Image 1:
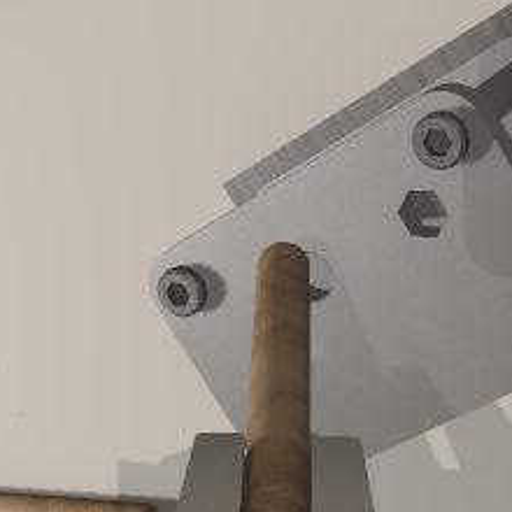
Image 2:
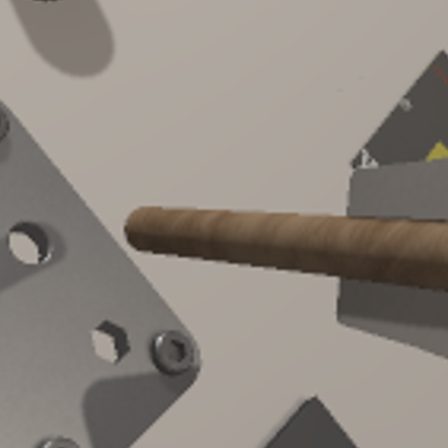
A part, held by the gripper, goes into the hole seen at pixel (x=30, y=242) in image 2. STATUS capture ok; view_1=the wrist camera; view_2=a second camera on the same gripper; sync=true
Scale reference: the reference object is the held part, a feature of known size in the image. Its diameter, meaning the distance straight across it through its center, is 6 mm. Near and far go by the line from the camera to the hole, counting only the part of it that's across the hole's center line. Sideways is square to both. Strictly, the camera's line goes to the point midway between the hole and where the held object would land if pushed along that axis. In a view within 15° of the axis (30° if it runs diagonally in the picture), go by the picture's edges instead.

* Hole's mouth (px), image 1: [309, 277]
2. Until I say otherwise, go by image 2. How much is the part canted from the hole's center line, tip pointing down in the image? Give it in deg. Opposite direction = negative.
-17.5
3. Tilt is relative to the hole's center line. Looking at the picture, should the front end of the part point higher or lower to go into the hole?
lower
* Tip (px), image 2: [143, 229]
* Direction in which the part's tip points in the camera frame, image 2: [-0.45, -0.11, 0.89]
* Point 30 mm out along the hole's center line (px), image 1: [196, 369]
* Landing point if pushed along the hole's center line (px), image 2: [86, 273]
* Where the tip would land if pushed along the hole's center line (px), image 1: [342, 219]
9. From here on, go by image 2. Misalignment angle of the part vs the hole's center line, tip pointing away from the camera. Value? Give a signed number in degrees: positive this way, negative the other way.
17.9
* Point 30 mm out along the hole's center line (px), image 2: [133, 149]
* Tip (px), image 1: [283, 265]
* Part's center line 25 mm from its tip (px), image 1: [280, 371]
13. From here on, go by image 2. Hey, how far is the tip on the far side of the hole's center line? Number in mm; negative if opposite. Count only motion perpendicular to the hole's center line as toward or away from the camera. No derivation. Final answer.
4.1
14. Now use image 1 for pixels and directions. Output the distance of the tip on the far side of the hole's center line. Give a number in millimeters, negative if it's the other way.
-8.8
